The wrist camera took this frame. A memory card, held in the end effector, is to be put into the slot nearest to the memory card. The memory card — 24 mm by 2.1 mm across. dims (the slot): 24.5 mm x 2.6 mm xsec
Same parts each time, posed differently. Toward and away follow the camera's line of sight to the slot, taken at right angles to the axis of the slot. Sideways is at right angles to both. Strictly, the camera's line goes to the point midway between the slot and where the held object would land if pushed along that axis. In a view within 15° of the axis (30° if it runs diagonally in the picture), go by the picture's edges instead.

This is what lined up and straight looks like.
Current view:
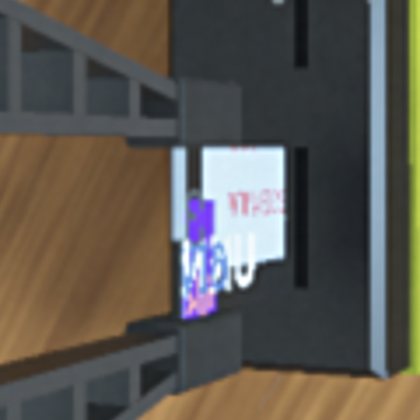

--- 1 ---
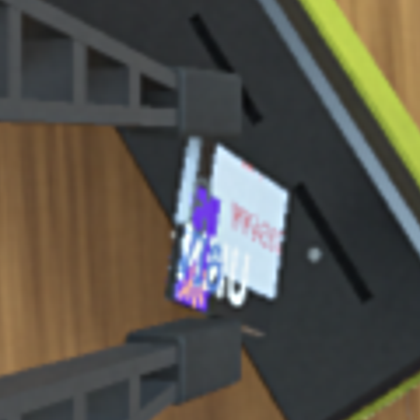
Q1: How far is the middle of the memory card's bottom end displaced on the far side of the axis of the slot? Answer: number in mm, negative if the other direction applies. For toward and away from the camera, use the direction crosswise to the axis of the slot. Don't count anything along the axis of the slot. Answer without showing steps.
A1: +2.8
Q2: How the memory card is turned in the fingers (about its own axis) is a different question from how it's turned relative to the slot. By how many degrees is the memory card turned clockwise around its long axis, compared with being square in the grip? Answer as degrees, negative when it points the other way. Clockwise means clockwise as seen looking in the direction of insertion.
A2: 0
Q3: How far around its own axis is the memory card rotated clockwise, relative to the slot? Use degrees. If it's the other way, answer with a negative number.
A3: +34
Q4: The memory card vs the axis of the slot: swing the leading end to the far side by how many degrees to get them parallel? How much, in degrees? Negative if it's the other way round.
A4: -6
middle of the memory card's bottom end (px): [272, 263]

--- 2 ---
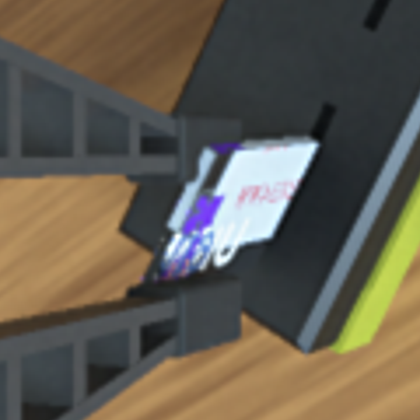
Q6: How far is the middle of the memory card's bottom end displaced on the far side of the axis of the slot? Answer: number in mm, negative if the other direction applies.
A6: +3.0
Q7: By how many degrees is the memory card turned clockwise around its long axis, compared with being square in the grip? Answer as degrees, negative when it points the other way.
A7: +31
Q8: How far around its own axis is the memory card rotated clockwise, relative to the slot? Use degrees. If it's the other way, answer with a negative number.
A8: +2
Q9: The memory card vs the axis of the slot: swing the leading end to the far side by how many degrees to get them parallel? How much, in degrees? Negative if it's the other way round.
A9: +2
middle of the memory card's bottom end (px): [281, 202]

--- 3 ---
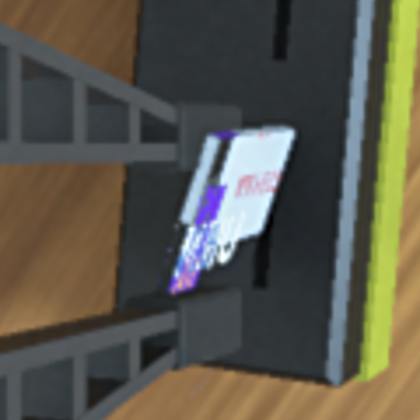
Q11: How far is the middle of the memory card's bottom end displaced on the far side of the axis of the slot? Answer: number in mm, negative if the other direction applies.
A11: -0.8
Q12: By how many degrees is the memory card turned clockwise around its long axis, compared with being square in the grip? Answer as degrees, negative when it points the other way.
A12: +21
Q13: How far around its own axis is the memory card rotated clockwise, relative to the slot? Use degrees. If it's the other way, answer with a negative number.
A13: +15
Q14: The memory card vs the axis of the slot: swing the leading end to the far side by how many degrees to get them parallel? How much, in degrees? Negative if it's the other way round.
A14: +1
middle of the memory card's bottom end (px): [266, 196]

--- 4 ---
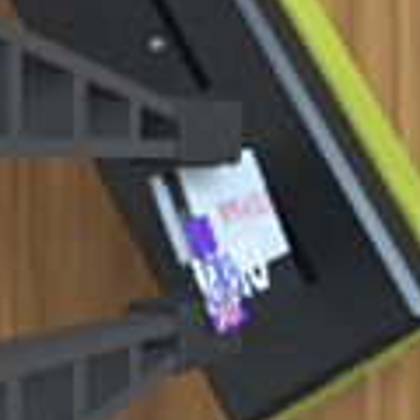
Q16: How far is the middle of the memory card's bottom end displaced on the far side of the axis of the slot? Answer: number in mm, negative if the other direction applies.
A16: +0.1
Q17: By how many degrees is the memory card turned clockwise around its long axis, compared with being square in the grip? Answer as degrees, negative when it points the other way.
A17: -20
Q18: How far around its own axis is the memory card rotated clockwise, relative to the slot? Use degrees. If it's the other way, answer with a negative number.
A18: +12
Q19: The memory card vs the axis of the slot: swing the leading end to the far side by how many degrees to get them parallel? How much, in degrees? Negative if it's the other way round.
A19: -3
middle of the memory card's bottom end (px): [271, 219]

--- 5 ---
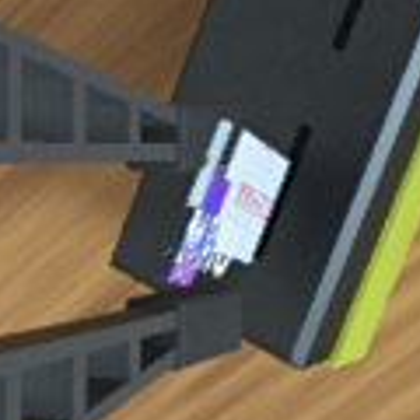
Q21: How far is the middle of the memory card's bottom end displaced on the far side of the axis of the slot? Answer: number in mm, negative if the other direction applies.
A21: +2.1
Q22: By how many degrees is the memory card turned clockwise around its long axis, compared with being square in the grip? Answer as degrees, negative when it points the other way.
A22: +20
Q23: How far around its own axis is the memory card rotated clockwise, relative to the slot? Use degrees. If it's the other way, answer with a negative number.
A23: -5
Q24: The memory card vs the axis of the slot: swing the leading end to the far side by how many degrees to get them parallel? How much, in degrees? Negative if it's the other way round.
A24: -12
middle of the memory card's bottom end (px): [256, 227]

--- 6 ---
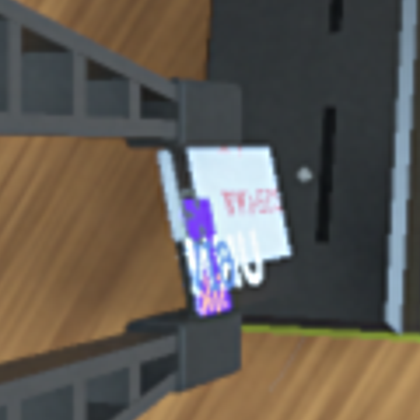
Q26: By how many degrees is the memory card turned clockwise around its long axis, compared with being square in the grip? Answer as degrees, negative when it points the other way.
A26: -12
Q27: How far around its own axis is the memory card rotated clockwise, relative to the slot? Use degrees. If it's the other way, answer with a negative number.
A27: -12
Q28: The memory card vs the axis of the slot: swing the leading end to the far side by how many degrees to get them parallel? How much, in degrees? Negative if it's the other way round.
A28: -3
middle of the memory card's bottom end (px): [277, 220]

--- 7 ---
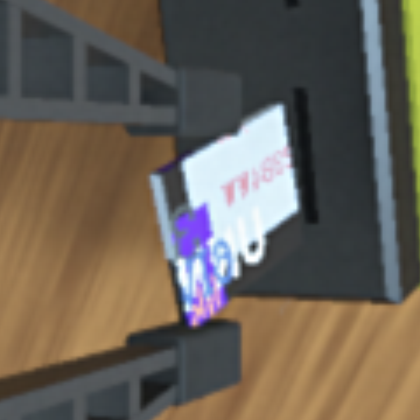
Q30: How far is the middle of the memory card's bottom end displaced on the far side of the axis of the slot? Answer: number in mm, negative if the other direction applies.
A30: -2.3
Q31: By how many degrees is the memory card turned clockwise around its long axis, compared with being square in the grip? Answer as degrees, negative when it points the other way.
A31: +2
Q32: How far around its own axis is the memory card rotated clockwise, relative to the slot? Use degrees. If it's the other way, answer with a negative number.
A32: 0
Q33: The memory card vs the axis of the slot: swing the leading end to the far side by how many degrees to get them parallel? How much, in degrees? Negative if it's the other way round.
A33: +10
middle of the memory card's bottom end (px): [287, 174]
